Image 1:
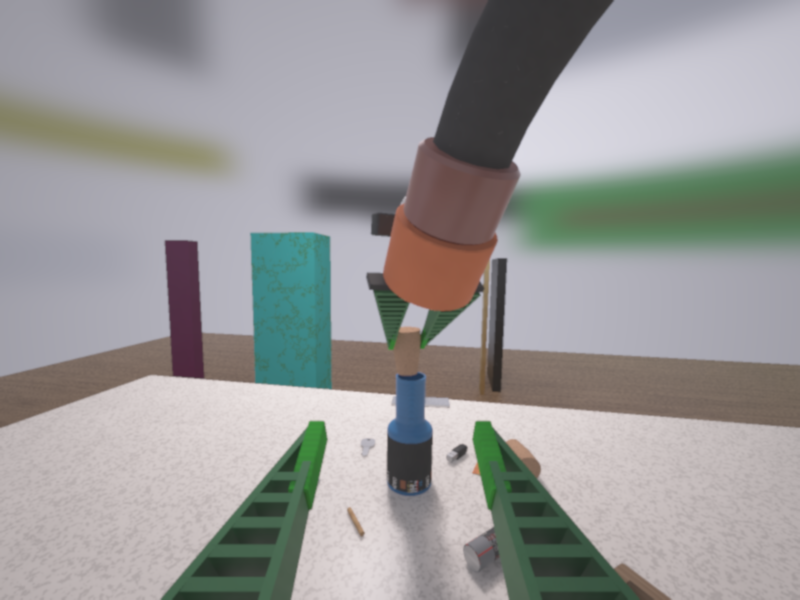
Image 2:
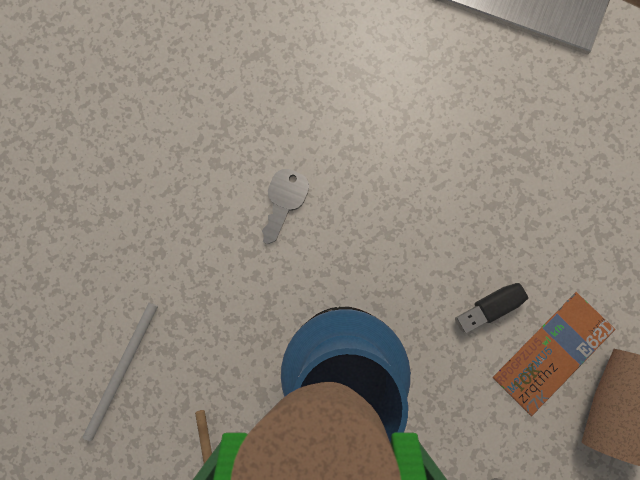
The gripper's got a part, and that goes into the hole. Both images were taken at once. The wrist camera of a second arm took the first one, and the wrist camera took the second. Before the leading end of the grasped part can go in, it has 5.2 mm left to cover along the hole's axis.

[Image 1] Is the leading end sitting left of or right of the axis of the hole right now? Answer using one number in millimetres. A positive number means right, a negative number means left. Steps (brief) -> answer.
Leading end at [407, 372], hole at [410, 375]
Gap along the axis ≈ 5.2 mm
Pushed straight in, it lands at [407, 377]
Its miss has a component of 3.8 px left
Scale that way ≈ 0.98 px/mm
Offset = 3.8 / 0.98 = 3.9 mm
=> -3.9

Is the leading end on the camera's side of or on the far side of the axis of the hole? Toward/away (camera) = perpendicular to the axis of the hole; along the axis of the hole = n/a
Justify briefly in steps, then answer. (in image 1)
Leading end at [407, 372], hole at [410, 375]
Gap along the axis ≈ 5.2 mm
Pushed straight in, it lands at [407, 377]
Its miss has a component of 1.4 px towards the camera
Scale that way ≈ 0.33 px/mm
Offset = 1.4 / 0.33 = 4.2 mm
=> camera's side

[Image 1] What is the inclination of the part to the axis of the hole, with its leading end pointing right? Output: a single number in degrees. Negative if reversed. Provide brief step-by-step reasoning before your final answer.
Leading end at [407, 372]
30 mm back along its center line: [406, 343]
If it were straight, that would be at [407, 343]
The difference has a component of 1.1 px left
At about 0.99 px/mm, that's 1.1 / 0.99 = 1.1 mm
Its rear end leans asin(1.1 / 30) = 2° that way, so its leading end points right
=> 2
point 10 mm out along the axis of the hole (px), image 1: [411, 366]
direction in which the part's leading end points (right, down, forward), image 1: [0.02, 0.99, 0.11]
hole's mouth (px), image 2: [349, 408]
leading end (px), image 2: [329, 423]
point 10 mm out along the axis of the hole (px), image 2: [350, 417]
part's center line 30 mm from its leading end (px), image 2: [321, 461]
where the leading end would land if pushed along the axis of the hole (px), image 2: [329, 419]
